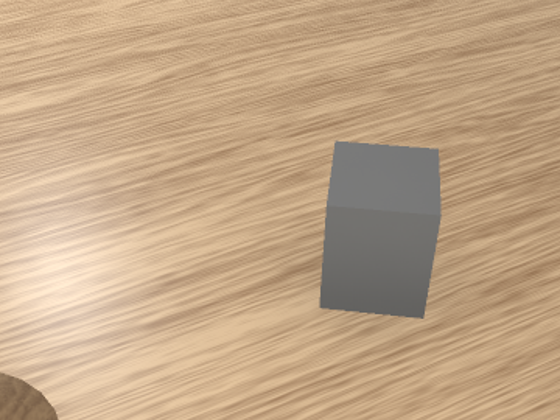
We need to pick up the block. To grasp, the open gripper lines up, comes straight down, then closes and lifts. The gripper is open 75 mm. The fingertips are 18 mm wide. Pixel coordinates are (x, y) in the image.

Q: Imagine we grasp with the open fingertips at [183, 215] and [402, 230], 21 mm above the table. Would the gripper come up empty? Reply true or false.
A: true
